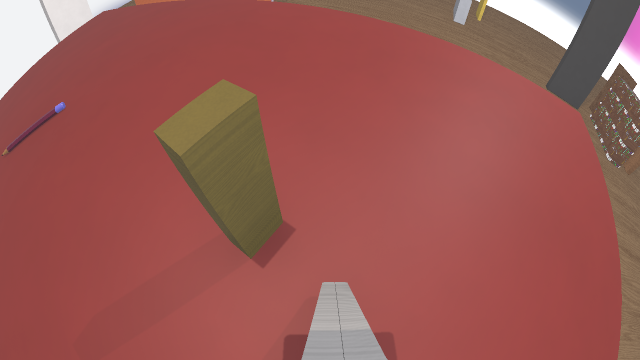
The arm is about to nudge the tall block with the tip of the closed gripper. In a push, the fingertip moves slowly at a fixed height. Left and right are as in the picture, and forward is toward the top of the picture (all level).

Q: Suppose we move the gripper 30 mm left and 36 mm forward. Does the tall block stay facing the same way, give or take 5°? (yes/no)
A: no
